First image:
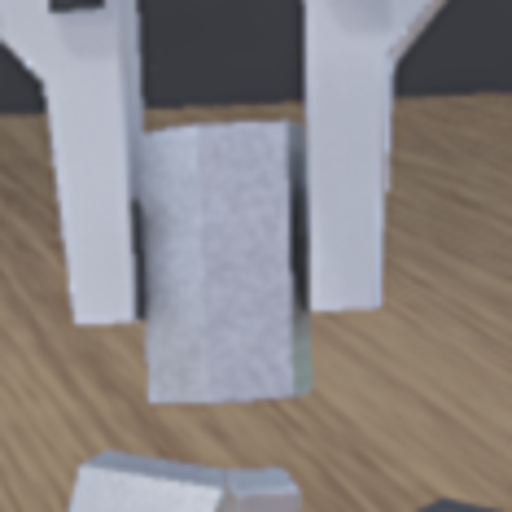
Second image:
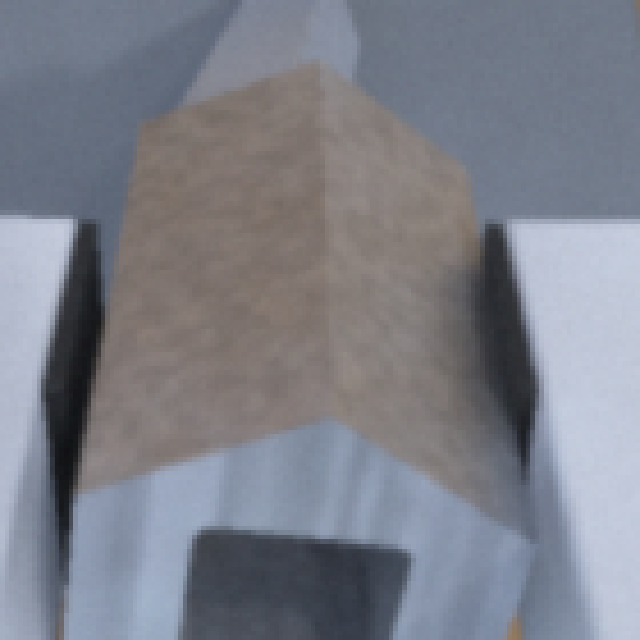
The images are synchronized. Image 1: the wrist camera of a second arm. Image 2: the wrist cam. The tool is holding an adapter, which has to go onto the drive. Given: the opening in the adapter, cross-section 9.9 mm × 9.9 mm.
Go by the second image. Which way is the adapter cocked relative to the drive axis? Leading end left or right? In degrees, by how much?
left, 8 degrees
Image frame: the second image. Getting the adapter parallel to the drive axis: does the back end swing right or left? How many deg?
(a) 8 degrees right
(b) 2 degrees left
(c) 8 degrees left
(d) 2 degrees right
c
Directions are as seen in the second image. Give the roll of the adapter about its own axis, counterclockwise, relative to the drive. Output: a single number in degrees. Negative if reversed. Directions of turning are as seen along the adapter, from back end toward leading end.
-27
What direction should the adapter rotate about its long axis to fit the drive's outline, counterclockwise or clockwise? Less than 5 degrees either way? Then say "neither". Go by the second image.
counterclockwise
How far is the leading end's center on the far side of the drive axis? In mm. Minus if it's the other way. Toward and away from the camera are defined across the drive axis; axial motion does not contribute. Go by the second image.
-2.0
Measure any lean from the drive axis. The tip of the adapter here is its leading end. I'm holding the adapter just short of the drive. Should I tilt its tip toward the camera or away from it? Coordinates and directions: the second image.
Away from the camera.
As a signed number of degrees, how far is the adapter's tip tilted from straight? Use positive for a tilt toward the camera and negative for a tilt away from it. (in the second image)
+10°
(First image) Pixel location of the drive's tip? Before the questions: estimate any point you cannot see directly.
(260, 478)
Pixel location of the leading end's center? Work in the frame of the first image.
(231, 398)
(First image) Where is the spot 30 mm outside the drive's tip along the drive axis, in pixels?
(268, 261)
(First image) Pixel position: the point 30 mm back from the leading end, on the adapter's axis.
(223, 167)
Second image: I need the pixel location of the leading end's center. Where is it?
(291, 223)
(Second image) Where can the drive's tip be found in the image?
(243, 176)
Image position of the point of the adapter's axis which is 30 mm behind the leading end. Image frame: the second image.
(290, 547)
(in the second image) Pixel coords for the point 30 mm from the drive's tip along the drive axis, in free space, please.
(178, 347)
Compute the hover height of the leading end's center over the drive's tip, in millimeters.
11.6 mm
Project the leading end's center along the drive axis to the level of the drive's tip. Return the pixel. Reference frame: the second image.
(305, 169)
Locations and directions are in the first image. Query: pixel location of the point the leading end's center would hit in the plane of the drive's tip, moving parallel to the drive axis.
(229, 478)
